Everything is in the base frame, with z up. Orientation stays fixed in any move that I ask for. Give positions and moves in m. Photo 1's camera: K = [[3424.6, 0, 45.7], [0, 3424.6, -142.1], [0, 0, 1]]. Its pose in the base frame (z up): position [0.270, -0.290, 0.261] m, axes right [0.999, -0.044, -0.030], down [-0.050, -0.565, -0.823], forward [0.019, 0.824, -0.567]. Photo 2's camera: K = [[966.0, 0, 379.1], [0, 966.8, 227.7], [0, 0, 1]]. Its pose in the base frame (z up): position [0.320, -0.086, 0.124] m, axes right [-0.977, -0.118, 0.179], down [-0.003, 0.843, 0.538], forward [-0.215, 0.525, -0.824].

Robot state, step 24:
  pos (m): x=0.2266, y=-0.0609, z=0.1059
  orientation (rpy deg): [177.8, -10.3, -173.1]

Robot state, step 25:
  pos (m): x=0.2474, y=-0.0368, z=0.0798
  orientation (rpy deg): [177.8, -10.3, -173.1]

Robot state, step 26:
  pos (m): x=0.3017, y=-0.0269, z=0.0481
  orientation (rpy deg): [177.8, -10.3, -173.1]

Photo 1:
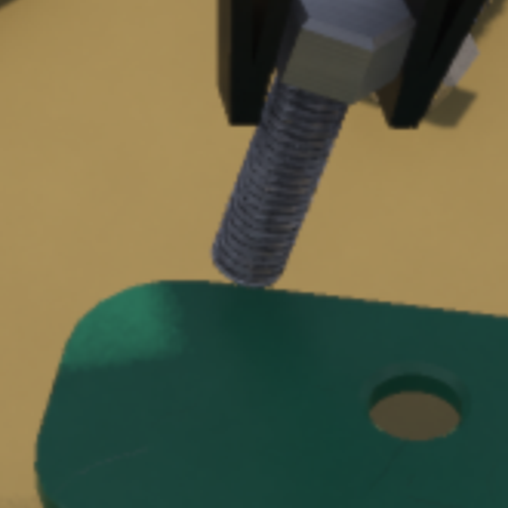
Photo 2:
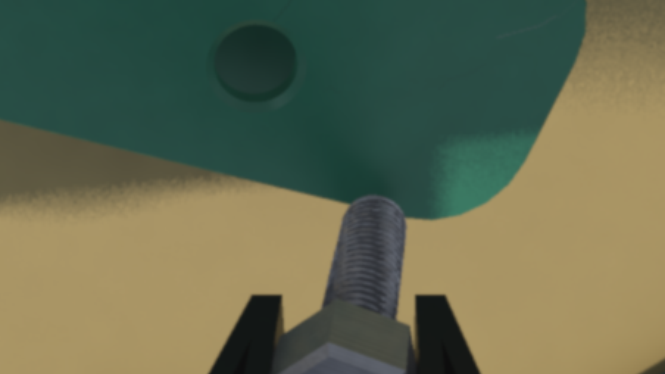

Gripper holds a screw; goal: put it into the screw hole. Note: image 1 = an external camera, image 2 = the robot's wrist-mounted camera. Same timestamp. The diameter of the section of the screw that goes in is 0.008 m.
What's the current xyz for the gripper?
x=0.3017, y=-0.0269, z=0.0481
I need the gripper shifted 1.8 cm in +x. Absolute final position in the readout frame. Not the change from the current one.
x=0.3197, y=-0.0269, z=0.0481
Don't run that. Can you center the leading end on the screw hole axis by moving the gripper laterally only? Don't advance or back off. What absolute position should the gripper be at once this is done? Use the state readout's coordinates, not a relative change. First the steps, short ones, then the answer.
Now at x=0.3017, y=-0.0269, z=0.0481
Move by x=0.0151, y=-0.0184, z=0.0000
x: 0.3017 + 0.0151 = 0.3168
y: -0.0269 - 0.0184 = -0.0453
z: 0.0481 + 0.0000 = 0.0481
Answer: x=0.3168, y=-0.0453, z=0.0481
